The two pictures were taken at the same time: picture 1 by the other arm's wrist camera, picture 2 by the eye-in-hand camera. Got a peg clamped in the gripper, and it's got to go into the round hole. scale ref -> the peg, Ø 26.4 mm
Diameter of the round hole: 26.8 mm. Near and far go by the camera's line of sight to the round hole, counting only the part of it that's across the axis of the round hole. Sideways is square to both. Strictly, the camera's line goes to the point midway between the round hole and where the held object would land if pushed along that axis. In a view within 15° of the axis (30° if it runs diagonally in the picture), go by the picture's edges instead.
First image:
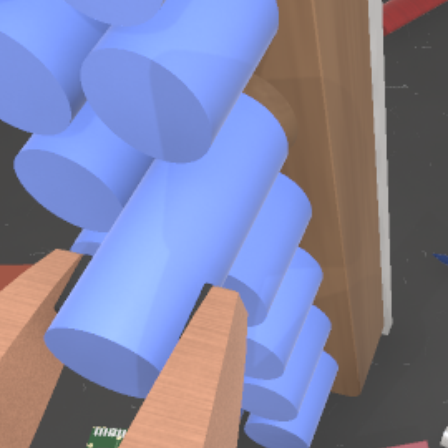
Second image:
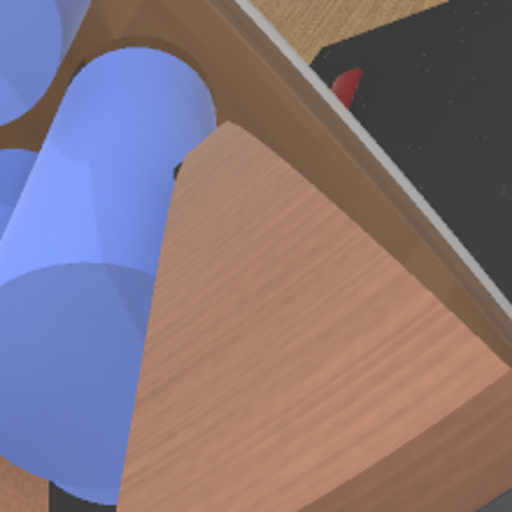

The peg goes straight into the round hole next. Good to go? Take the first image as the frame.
Yes. It's lined up and straight, so push it straight in.

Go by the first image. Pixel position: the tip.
(239, 132)

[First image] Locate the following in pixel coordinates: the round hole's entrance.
(249, 114)

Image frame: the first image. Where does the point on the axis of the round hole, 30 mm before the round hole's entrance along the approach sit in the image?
(203, 195)

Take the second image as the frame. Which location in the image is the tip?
(137, 123)

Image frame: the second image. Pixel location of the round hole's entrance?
(139, 109)

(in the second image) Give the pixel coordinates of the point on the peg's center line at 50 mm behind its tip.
(114, 268)

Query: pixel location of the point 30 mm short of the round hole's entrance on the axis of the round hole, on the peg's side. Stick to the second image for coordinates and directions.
(129, 176)

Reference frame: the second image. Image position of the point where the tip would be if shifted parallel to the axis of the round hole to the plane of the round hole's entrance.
(139, 110)

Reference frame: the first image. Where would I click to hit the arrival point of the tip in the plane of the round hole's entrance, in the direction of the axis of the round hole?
(249, 114)
